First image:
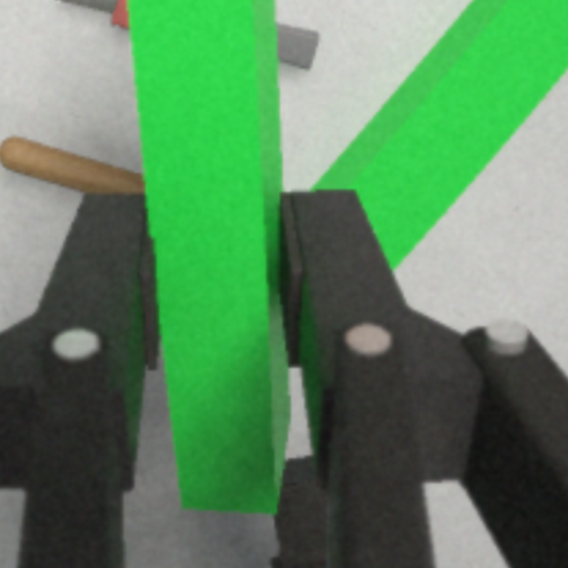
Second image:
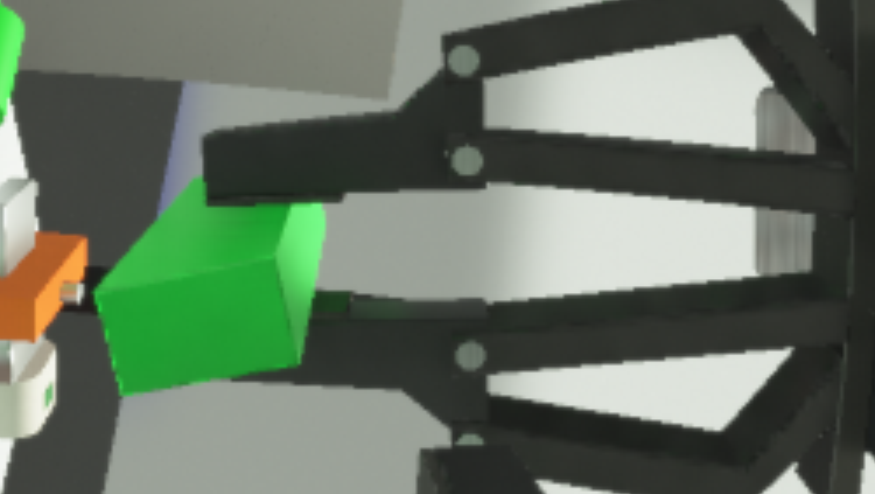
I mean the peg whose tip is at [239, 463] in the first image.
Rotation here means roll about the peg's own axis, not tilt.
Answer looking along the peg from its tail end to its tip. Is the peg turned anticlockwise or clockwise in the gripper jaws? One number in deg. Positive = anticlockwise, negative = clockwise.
-9
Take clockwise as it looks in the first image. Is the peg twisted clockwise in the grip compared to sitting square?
Yes
